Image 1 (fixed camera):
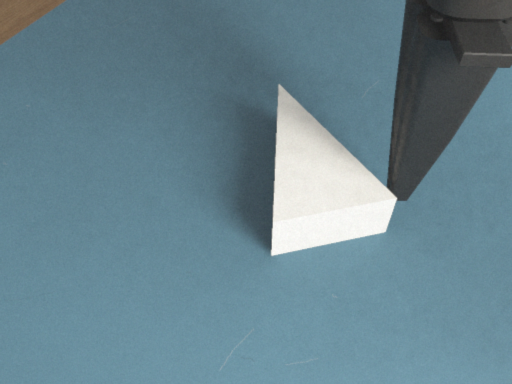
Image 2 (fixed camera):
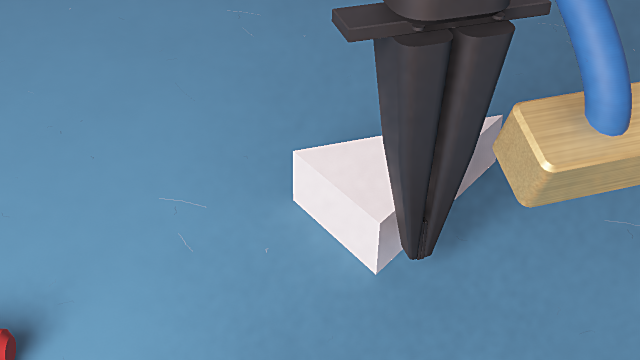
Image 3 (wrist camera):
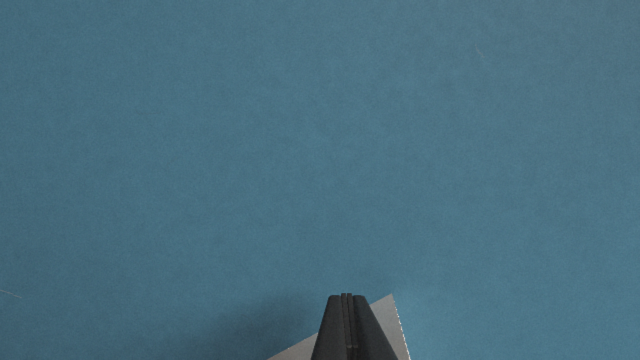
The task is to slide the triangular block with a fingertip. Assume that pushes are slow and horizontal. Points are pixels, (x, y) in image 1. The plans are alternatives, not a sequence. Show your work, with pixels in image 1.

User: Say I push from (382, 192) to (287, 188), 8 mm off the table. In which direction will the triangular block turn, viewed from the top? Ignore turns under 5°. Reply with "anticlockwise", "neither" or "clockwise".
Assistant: Center of mass: (311, 178)
Looking along the push, its line passes 1 mm left of the center of mass.
The fingertip meets that side 34° from head-on, so it slides along it, and the force ends up left of the center of mass.
That turns it clockwise.
Answer: clockwise

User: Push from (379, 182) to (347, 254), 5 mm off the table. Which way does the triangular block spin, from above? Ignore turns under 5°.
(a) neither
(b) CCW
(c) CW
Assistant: Center of mass: (311, 178)
Looking along the push, its line passes 39 mm left of the center of mass.
Pushing on the left turns it clockwise.
Answer: c

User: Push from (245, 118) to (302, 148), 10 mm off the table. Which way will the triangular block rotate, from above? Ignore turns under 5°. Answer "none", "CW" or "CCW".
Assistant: Center of mass: (311, 178)
Looking along the push, its line passes 26 mm left of the center of mass.
Pushing on the left turns it clockwise.
Answer: CW

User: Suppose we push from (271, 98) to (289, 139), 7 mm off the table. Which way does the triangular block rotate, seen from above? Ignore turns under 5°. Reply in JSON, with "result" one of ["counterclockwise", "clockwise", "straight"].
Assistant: Center of mass: (311, 178)
The line of the push goes through the center of mass.
That leaves almost no lever to turn it.
Answer: {"result": "straight"}

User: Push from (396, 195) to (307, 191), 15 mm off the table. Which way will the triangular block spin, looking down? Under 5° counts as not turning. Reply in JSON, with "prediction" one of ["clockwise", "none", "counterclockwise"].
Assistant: Center of mass: (311, 178)
Looking along the push, its line passes 10 mm left of the center of mass.
Pushing on the left turns it clockwise.
Answer: {"prediction": "clockwise"}
